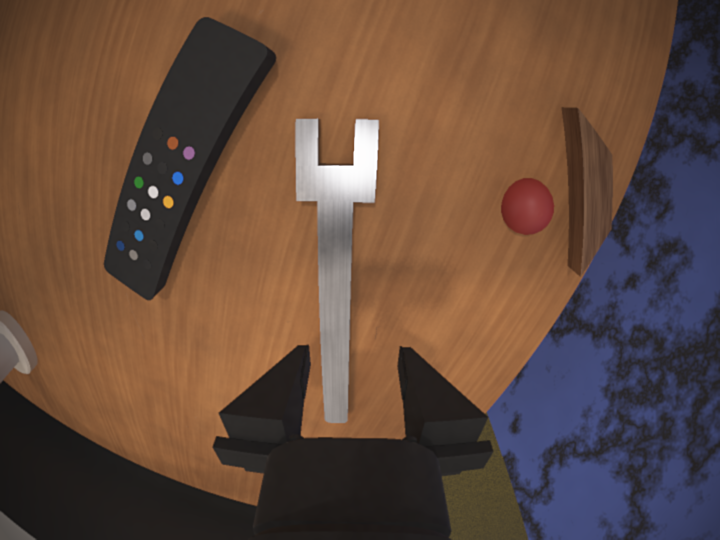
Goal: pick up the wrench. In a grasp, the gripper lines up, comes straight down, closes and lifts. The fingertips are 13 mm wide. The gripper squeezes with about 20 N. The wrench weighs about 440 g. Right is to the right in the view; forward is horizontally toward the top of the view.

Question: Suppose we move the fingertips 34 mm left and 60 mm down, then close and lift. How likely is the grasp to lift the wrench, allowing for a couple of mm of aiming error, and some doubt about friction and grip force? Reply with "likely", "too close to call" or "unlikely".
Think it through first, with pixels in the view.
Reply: Open fingertips: (269, 291) and (334, 292)
Their height above the table: 4 mm
Way in: a finger hits the wrench at (333, 289).
Answer: unlikely
